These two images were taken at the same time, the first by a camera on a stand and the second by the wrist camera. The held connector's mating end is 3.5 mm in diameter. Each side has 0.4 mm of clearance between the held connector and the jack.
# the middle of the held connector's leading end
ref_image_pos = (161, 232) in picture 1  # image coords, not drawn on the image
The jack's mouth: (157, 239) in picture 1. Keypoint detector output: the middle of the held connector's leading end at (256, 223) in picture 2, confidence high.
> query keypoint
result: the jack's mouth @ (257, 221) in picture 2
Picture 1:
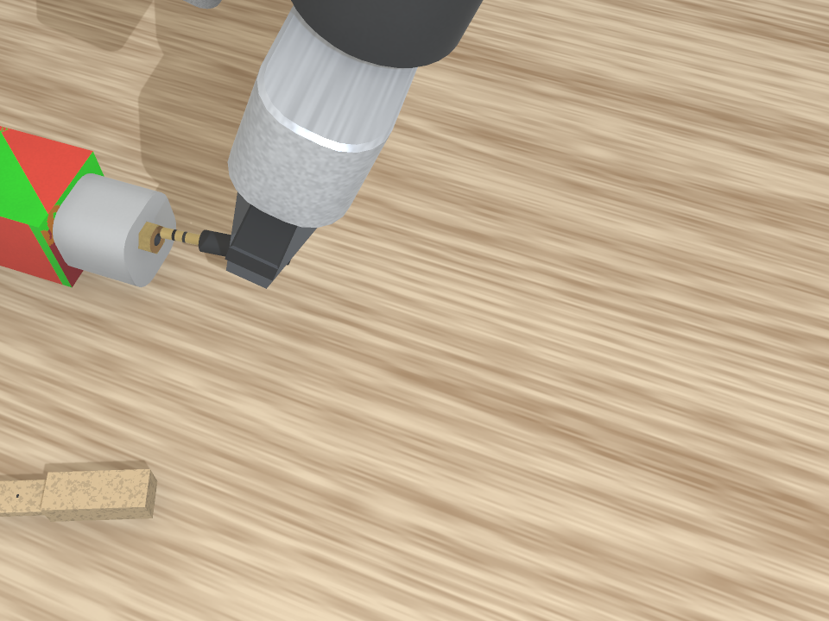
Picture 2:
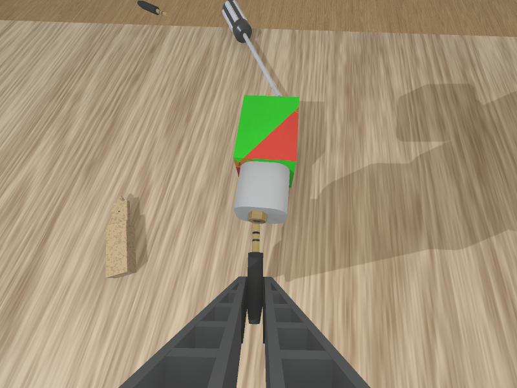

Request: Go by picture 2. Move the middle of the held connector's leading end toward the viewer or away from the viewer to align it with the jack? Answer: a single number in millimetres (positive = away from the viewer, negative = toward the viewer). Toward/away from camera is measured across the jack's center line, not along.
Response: 5

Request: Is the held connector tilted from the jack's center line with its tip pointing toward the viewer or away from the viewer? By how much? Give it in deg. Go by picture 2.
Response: 0 degrees

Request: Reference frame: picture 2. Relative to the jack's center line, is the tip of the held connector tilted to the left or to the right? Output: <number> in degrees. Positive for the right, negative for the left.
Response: -5

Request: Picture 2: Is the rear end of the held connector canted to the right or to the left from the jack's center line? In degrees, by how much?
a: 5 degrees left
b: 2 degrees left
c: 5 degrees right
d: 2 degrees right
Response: c
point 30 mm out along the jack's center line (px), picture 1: (242, 264)
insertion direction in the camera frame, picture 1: [-0.94, -0.27, 0.23]
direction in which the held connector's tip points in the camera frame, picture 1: [-0.96, -0.20, 0.18]
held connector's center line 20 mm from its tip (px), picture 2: (255, 266)
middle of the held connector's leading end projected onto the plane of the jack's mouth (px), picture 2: (256, 218)
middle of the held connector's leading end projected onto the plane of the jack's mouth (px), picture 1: (154, 230)

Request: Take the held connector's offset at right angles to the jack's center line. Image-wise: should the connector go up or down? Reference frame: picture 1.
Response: Down

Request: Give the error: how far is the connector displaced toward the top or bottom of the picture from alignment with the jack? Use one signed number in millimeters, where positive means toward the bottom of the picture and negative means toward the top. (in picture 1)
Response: -2 mm

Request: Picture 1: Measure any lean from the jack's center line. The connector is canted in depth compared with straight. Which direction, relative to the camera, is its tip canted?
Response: Toward the camera

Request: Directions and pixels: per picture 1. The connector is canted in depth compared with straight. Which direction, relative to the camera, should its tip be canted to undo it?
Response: Away from the camera
